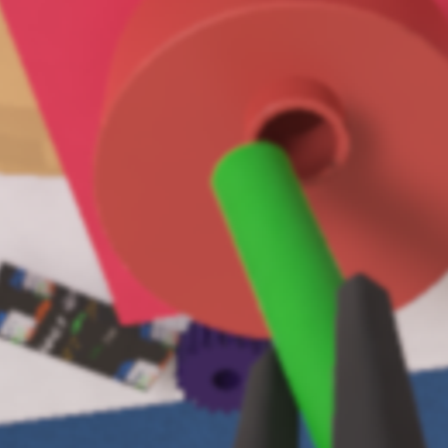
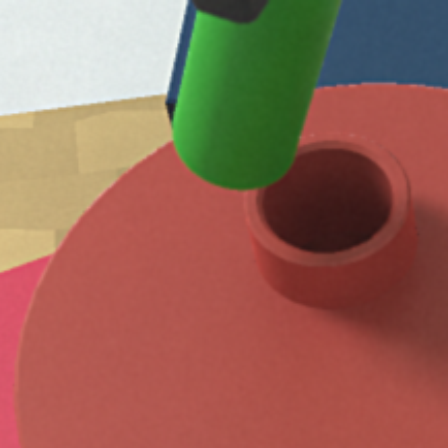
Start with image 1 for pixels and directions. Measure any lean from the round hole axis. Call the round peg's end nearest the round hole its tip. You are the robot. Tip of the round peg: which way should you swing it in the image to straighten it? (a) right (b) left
a

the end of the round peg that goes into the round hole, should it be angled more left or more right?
right

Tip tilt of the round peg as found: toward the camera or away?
As found, the tip is tilted 9° toward the camera.

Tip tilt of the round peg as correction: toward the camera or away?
As correction, the tip should be tilted 9° away from the camera.

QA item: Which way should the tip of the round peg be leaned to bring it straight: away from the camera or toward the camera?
The tip should be leaned 9° away from the camera.

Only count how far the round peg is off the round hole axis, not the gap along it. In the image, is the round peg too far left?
Yes

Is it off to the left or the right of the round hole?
left

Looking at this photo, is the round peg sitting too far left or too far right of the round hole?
It's sitting too far left.

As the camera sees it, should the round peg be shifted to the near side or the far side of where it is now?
the far side
